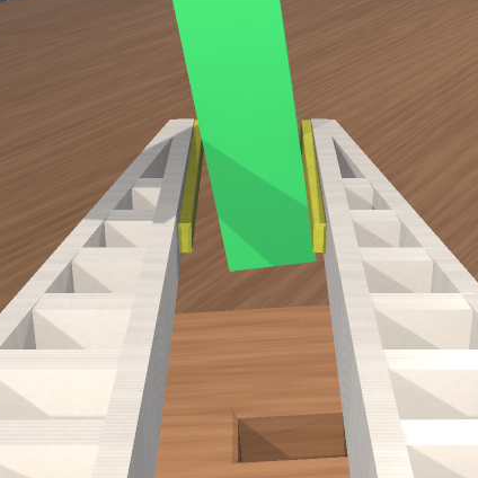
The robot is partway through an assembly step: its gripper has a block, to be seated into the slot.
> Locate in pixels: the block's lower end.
(272, 256)
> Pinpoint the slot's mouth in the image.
(291, 433)
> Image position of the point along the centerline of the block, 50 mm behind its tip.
(235, 44)
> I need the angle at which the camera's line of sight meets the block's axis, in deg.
47°
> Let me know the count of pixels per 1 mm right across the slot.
4.8
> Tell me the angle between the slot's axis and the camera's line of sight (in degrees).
47°
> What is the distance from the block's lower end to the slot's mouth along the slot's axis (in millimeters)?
36.4 mm
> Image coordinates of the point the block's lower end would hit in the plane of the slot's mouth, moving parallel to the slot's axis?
(282, 401)
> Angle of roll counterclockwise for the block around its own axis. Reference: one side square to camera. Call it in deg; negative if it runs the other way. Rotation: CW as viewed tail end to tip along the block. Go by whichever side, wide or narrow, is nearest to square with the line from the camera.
-5
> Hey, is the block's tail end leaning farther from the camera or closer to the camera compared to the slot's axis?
closer
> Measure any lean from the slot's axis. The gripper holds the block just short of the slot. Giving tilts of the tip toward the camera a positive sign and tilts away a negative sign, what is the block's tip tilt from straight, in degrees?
-11°
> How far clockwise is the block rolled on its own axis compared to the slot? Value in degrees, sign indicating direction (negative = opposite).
1
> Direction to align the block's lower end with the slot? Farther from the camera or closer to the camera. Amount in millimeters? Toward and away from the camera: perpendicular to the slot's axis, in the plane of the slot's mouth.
closer, 9.4 mm
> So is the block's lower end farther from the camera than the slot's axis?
yes
